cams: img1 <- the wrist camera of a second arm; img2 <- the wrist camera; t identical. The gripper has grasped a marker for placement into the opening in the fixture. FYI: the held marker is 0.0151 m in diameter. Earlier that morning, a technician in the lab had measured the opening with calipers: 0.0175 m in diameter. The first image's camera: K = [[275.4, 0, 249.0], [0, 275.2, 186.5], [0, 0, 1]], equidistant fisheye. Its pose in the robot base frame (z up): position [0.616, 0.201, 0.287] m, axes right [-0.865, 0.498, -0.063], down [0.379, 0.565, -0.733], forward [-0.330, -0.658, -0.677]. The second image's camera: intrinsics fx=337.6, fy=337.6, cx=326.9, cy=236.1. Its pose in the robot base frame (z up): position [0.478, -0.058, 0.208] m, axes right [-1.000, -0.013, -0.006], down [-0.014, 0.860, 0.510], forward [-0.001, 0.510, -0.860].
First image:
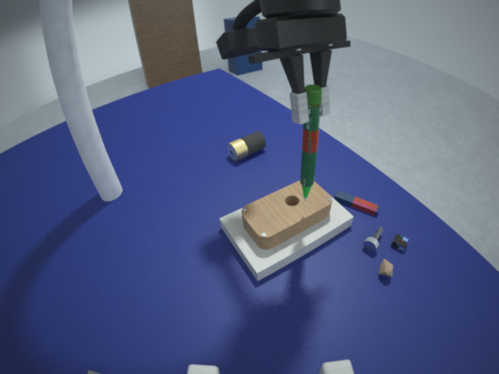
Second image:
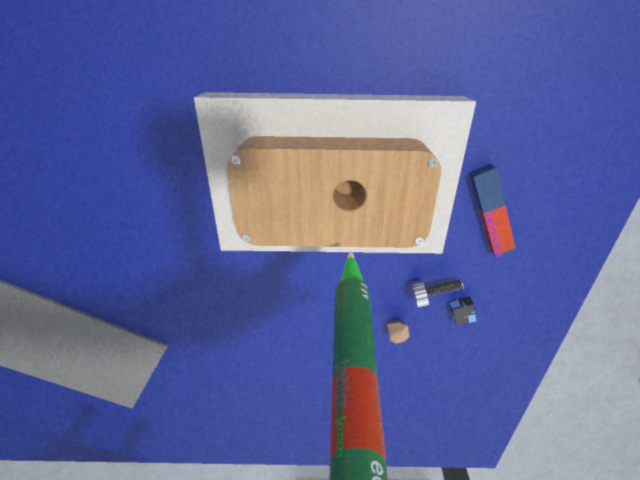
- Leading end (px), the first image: (305, 201)
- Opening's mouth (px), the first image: (292, 200)
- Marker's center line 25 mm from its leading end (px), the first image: (306, 185)
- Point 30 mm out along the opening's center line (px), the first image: (293, 182)
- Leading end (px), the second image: (350, 252)
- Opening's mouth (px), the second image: (349, 196)
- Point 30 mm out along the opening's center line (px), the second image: (352, 223)
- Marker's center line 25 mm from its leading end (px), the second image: (351, 283)
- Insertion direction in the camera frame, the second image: [0.01, -0.51, 0.86]
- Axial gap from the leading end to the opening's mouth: 18.3 mm
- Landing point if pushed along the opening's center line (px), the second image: (348, 234)
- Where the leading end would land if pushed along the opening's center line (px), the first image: (303, 211)

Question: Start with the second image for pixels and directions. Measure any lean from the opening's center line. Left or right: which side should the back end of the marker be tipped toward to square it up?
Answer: Right

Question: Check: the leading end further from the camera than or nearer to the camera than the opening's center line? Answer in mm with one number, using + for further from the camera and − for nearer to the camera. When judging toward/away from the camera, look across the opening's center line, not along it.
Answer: +23.0

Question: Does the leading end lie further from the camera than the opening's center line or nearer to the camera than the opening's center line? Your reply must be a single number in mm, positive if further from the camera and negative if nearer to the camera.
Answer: +23.0

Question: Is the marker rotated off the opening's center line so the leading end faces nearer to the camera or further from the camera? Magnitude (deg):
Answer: 1° nearer
